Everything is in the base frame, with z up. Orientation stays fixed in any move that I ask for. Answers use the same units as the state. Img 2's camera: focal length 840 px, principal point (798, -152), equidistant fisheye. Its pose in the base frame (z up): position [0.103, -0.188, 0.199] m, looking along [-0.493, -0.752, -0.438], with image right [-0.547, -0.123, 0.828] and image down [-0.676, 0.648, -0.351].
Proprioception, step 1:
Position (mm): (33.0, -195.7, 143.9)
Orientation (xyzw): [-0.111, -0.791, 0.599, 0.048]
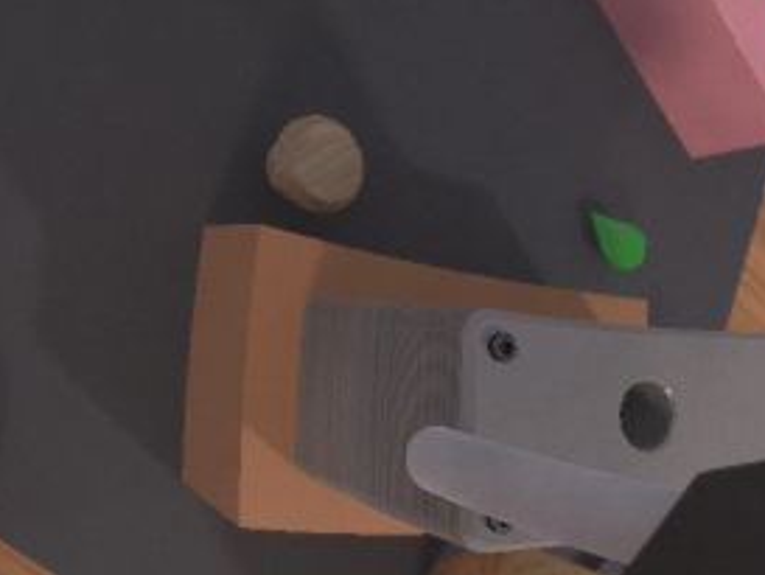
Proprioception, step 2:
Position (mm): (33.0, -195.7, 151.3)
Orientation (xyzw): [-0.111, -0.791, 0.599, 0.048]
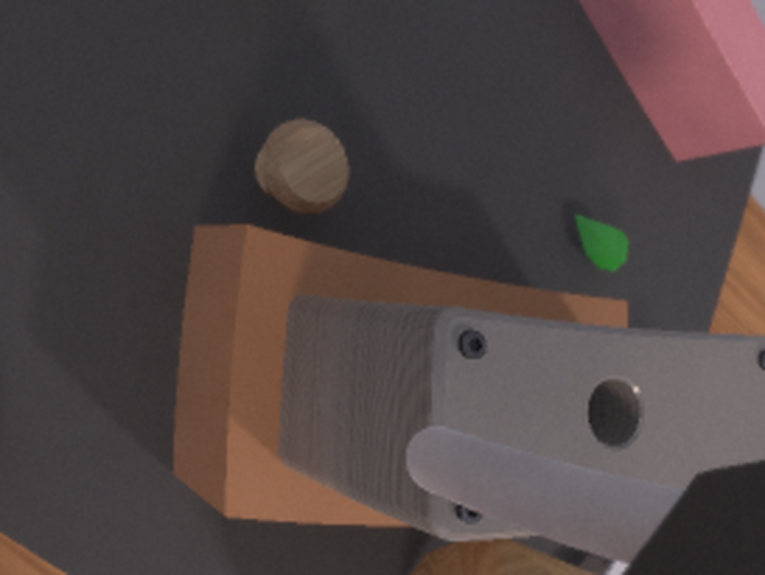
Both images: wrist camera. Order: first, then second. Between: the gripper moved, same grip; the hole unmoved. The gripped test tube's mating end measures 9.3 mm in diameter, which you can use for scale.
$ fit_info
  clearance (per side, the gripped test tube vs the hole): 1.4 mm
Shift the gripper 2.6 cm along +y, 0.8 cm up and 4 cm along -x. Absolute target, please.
(-7.0, -169.7, 159.3)

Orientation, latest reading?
[-0.111, -0.791, 0.599, 0.048]

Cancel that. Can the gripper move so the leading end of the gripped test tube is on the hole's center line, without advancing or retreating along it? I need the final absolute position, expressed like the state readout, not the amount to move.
(-4.3, -213.8, 151.3)

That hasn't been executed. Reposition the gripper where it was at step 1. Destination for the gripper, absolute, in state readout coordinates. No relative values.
(33.0, -195.7, 143.9)
